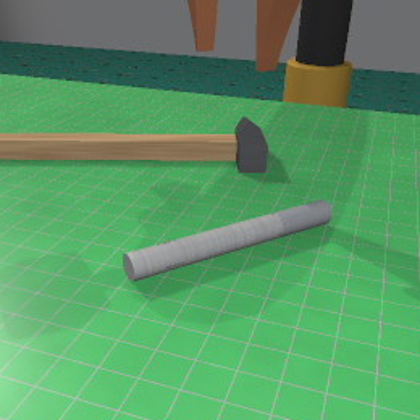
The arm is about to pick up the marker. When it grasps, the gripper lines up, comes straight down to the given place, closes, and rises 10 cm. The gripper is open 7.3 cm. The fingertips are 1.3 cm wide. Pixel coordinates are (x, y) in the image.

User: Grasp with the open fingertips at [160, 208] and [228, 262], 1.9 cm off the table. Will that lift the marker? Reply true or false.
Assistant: false
